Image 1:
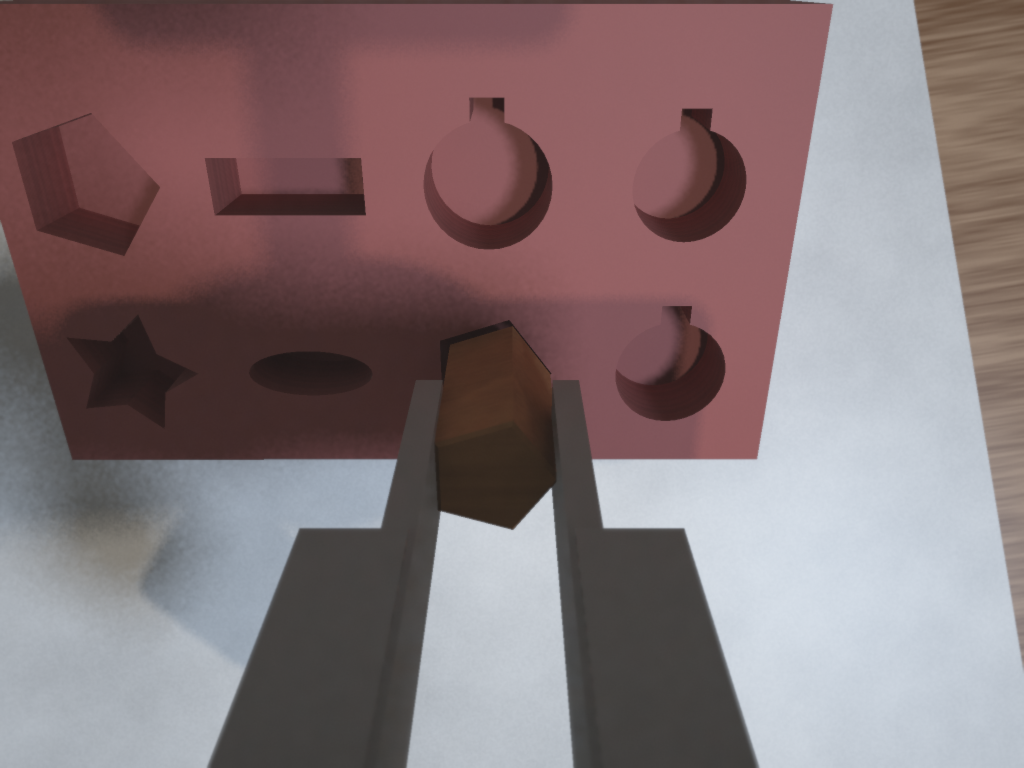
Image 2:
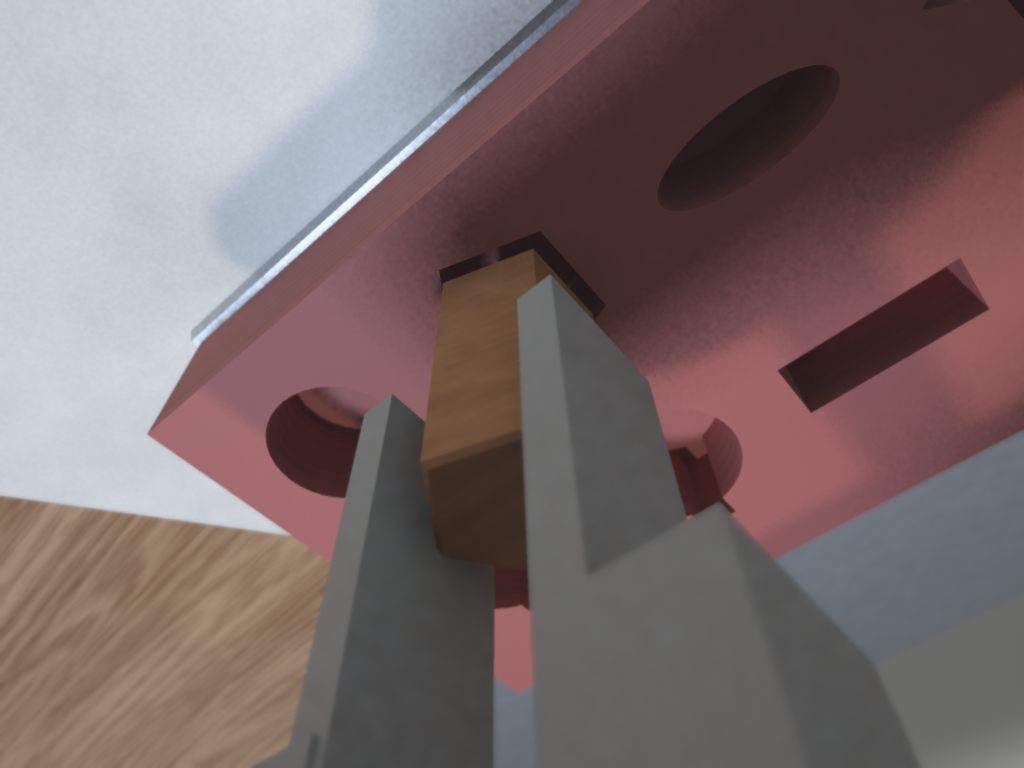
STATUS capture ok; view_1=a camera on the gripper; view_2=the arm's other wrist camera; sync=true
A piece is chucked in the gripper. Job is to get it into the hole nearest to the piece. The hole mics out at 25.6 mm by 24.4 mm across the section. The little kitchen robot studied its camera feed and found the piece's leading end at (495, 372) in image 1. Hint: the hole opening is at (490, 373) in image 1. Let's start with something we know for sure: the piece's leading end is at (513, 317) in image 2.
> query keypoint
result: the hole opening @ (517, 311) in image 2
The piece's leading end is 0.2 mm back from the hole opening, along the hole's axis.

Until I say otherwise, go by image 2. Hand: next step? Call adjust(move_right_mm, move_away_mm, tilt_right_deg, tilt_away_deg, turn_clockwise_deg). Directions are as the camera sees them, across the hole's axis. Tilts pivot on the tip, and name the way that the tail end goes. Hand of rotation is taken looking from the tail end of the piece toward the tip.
adjust(0.7, -0.9, 0, 0, 0)
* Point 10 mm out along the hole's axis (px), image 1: (489, 394)
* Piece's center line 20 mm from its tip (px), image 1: (493, 417)
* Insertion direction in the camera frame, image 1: [0.00, -0.46, 0.89]
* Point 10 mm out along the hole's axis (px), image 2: (518, 346)
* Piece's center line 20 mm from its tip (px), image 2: (515, 394)
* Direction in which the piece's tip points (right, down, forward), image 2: [-0.01, -0.57, 0.82]
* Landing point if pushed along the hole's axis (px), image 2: (513, 317)
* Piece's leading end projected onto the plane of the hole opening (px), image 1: (495, 372)
